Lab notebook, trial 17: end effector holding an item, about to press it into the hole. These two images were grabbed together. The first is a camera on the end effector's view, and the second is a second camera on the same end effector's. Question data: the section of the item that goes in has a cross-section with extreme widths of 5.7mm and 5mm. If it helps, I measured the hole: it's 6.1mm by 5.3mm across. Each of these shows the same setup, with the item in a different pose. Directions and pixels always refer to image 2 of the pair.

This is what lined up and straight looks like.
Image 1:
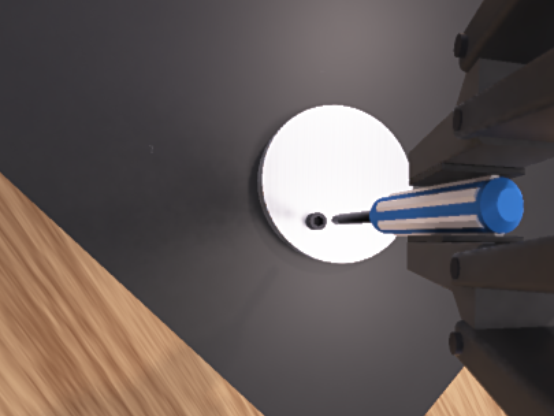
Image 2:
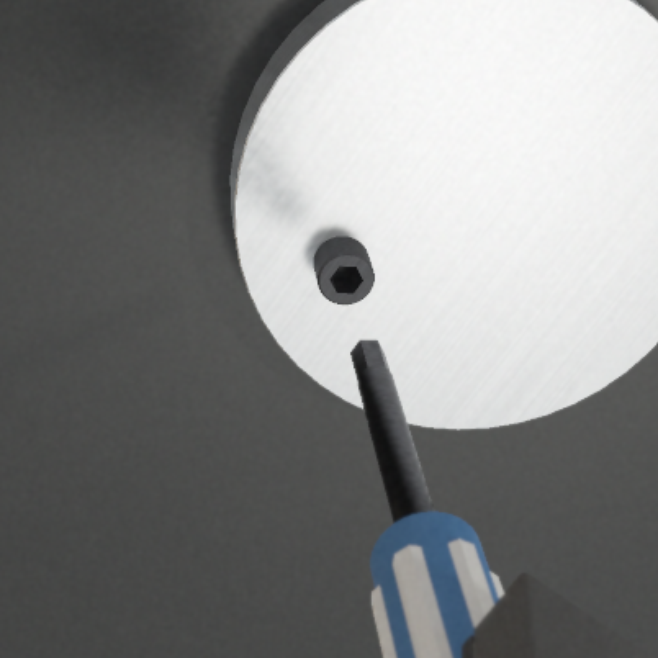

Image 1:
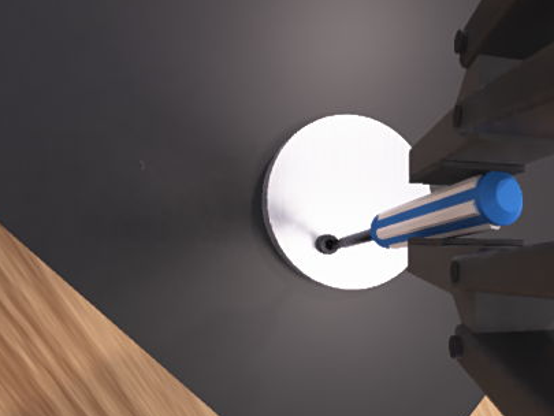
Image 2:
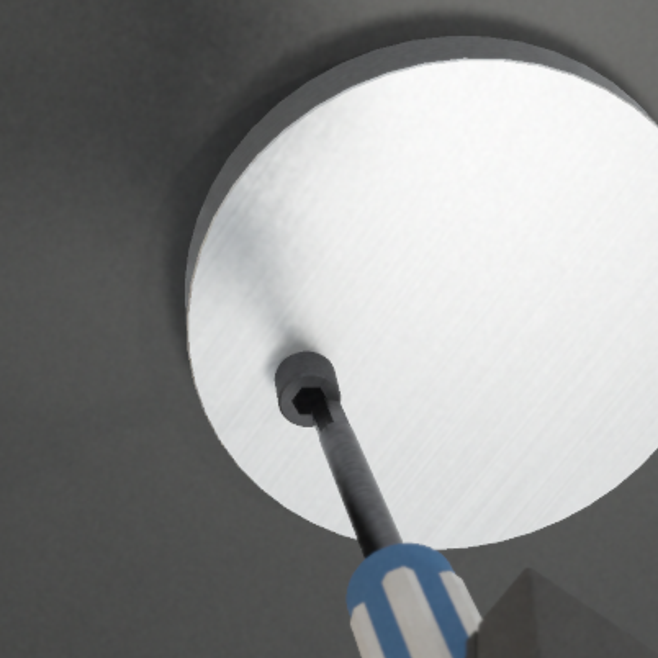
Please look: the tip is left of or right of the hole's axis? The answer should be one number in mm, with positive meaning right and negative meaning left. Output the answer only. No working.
2.3
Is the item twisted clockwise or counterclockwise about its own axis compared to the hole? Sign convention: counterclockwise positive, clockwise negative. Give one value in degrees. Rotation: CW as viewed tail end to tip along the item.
-16
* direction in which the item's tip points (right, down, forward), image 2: [-0.27, -0.37, 0.89]

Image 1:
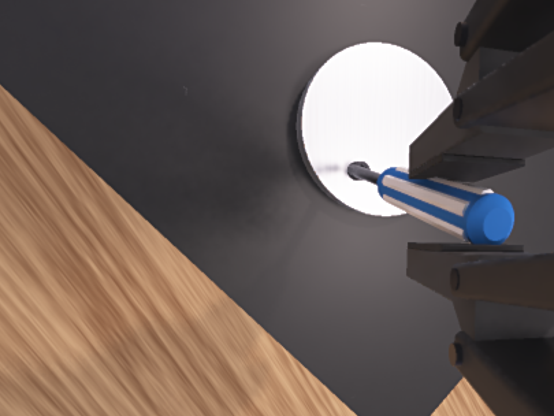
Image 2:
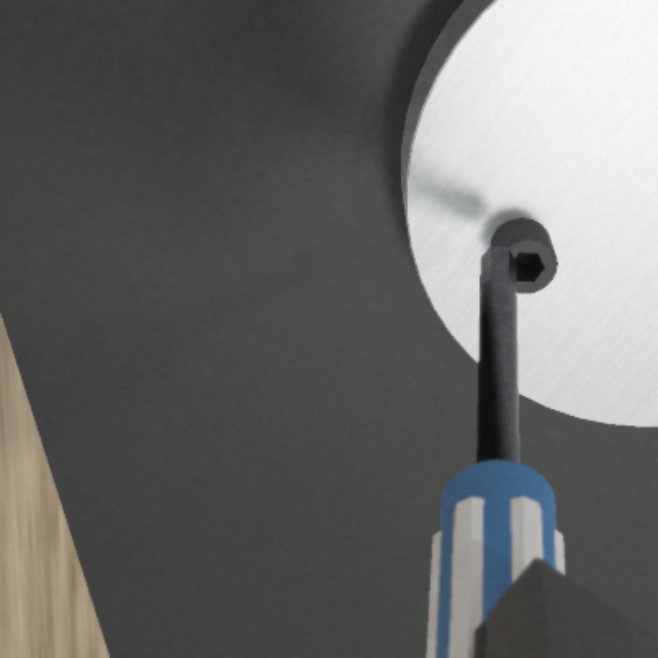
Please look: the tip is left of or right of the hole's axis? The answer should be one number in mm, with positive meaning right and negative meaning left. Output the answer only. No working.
-4.1
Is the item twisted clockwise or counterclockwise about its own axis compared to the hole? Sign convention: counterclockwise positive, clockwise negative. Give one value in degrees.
-1
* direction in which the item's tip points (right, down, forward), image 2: [0.00, -0.59, 0.80]

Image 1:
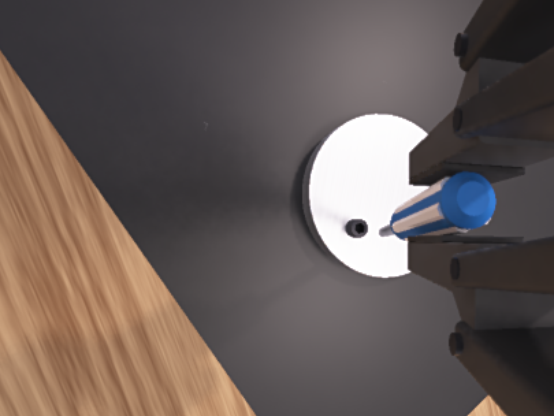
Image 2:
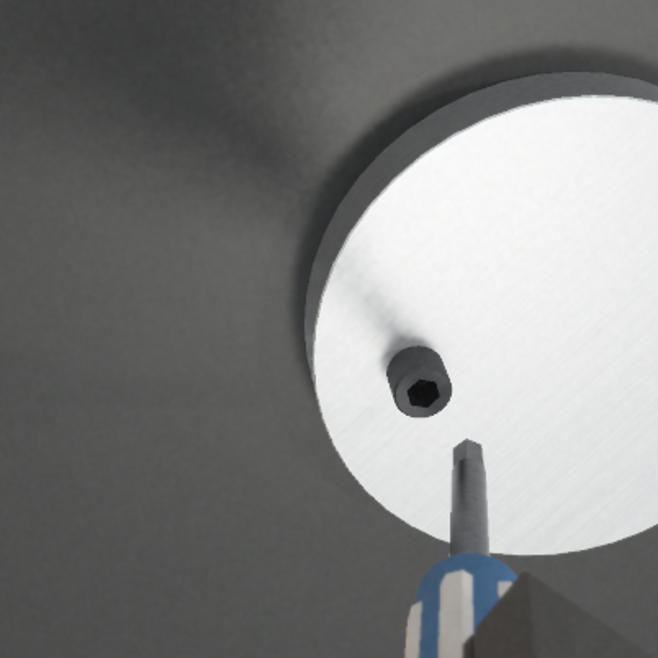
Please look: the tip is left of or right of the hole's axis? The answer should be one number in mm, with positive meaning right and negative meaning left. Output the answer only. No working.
3.7
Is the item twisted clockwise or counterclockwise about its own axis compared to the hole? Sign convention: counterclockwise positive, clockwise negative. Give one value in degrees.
-6
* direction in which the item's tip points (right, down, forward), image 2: [-0.03, -0.28, 0.96]

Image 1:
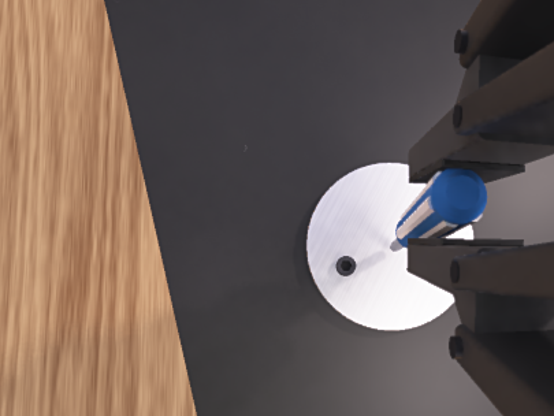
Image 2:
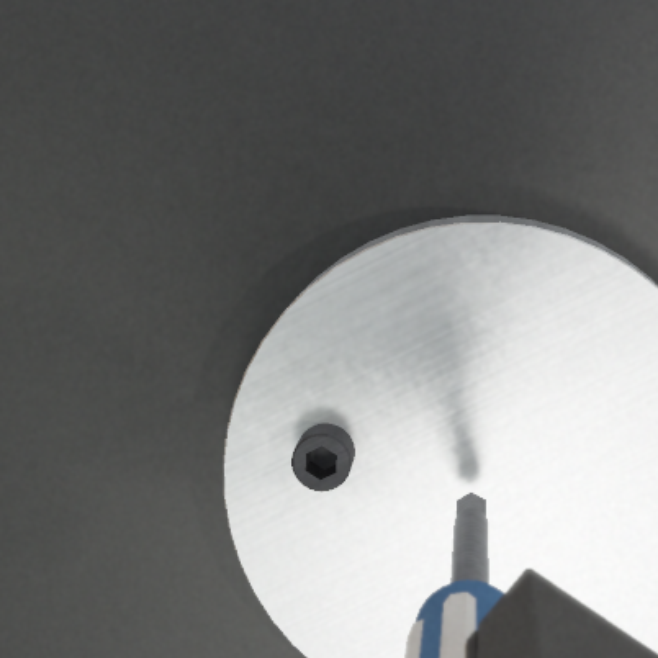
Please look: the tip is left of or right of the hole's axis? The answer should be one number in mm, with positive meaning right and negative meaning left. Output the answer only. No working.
26.9
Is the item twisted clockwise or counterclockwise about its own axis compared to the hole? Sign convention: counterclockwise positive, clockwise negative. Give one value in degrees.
5
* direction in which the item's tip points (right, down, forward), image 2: [-0.01, -0.19, 0.98]

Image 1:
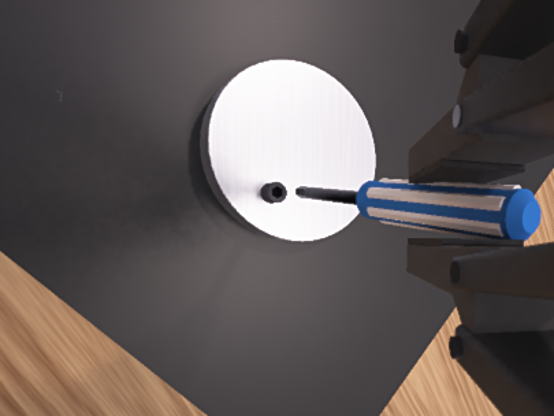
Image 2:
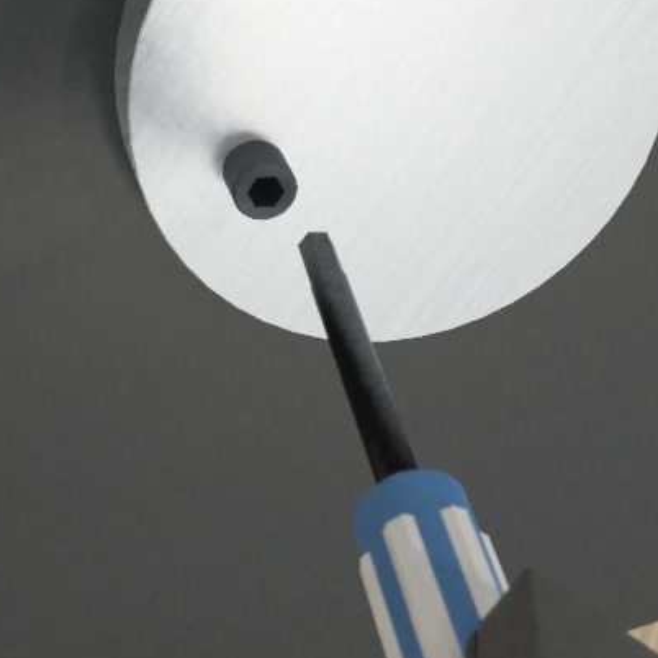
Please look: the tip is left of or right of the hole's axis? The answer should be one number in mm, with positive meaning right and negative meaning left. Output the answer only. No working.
3.2
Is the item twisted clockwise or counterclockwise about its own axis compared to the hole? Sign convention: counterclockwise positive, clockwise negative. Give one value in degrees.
-1
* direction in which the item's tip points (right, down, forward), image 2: [-0.30, -0.64, 0.71]
